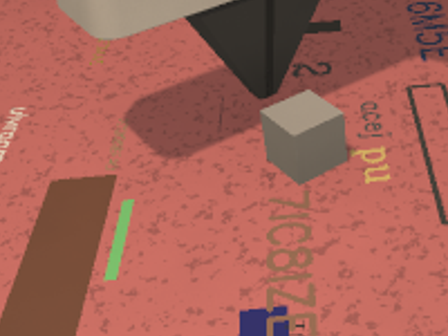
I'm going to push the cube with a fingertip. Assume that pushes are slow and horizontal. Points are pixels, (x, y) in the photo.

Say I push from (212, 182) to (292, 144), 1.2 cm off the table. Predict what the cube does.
It slides along with almost no turn.
